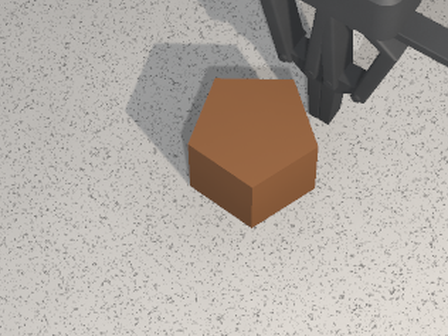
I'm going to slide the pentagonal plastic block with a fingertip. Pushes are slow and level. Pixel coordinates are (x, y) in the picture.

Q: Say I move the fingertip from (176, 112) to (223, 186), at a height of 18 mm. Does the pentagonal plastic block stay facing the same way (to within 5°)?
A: No.
